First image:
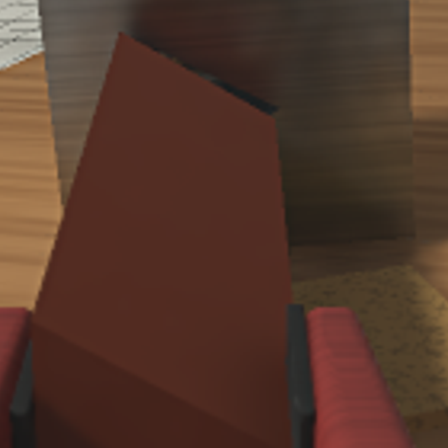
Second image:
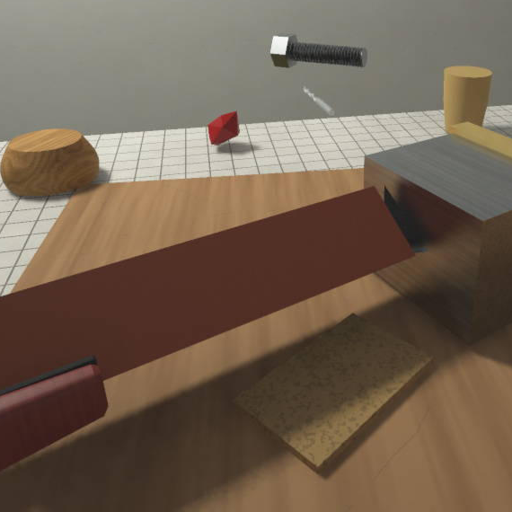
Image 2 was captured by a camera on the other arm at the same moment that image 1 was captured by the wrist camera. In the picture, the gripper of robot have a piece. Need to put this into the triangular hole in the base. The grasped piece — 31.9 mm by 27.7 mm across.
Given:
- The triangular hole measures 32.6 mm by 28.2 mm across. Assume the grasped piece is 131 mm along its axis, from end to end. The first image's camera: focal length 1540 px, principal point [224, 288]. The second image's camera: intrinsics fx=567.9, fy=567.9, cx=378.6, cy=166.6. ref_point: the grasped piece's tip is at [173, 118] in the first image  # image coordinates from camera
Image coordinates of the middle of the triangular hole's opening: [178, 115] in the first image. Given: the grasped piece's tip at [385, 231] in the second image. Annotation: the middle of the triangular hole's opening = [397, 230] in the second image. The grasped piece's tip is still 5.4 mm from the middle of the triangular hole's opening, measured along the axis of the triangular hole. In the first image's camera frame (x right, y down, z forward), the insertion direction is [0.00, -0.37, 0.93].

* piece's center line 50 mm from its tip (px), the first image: [161, 208]
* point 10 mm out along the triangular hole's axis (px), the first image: [176, 130]
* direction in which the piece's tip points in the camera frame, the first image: [0.00, -0.37, 0.93]
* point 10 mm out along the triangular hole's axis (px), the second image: [377, 238]
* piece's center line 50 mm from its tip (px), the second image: [268, 273]
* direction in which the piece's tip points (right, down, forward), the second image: [0.80, -0.22, 0.55]
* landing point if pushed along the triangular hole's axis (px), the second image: [396, 227]
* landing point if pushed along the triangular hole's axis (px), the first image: [173, 110]
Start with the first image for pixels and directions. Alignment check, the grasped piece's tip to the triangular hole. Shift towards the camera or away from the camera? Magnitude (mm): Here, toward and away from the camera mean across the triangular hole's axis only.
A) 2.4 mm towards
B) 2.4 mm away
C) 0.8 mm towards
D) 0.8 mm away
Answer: D
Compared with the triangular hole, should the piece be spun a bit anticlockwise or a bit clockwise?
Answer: anticlockwise
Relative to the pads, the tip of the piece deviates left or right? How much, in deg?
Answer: right, 0.2°
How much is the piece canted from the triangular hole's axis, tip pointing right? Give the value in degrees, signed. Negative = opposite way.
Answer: +0.2
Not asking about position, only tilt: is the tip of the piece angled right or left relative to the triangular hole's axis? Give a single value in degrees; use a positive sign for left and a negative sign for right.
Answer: -0.2
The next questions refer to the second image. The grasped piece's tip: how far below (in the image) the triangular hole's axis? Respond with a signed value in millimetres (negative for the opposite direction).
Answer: -1.2
